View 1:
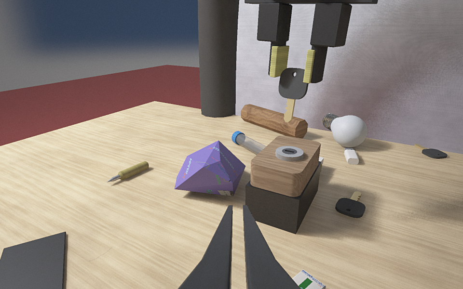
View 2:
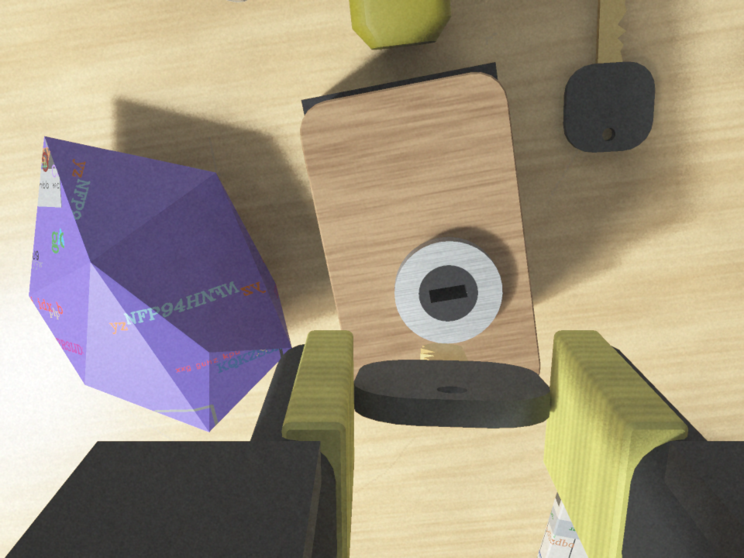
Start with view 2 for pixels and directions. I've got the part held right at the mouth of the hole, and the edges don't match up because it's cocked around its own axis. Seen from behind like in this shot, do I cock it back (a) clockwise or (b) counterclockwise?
b
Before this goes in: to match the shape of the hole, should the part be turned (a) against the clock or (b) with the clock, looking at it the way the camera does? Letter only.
a
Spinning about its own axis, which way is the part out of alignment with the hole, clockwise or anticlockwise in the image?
It's out clockwise.
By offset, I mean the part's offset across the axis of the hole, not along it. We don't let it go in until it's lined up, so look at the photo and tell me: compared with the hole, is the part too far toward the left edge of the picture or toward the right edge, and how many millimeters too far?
Toward the left edge, 4 mm
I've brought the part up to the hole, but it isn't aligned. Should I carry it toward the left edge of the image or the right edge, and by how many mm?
The right edge, 4 mm
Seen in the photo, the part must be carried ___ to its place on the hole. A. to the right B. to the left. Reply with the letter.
A
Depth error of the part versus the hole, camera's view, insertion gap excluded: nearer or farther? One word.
farther
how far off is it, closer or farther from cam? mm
farther, 2 mm
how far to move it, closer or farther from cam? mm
closer, 2 mm
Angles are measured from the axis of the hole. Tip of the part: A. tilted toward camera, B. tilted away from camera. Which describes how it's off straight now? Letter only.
B
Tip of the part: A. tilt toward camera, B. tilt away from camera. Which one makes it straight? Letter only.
A
